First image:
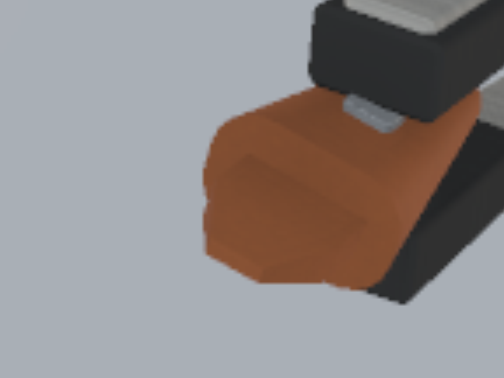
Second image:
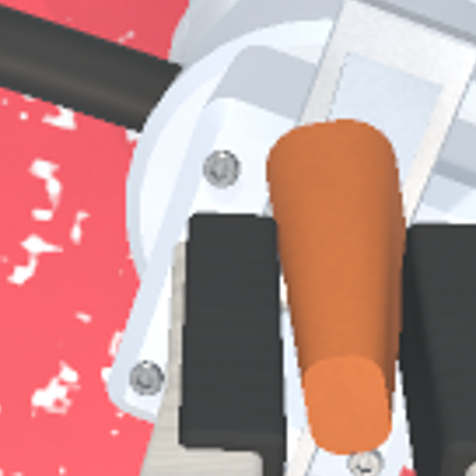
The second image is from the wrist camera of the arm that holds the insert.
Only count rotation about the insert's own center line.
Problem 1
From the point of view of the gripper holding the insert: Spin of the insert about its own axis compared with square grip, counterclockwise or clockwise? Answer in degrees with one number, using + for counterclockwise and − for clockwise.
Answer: 13.2

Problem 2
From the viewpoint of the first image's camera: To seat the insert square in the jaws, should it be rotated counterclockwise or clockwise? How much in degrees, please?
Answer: counterclockwise, 13.2 degrees

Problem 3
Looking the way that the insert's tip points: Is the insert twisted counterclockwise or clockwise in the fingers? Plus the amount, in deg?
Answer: counterclockwise, 13.2 degrees
